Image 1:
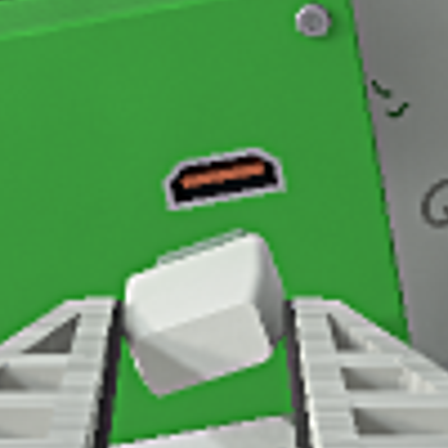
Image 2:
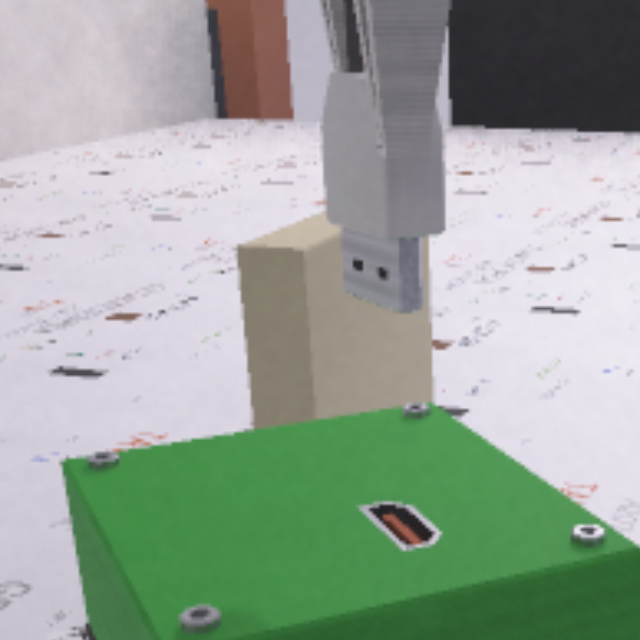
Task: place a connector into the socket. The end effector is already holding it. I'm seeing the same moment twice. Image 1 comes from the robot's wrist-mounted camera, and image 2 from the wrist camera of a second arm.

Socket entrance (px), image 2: [403, 523]
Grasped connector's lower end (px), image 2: [387, 301]
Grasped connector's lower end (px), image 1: [207, 258]
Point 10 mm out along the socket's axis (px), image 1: [222, 201]
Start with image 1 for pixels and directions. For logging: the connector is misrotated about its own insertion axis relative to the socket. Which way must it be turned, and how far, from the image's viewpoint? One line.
clockwise 9 degrees
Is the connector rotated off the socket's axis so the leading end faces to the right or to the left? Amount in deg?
1° right
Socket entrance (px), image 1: [222, 177]
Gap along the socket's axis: 30 mm
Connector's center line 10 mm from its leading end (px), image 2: [384, 219]
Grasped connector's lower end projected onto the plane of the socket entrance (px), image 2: [397, 518]
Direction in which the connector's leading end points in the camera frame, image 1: [-0.03, -0.25, 0.97]
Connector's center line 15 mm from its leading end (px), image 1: [204, 306]
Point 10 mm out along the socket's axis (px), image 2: [400, 453]
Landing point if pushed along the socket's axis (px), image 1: [208, 180]
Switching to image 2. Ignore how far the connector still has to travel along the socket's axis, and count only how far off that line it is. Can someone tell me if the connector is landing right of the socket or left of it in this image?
It's landing left of it.
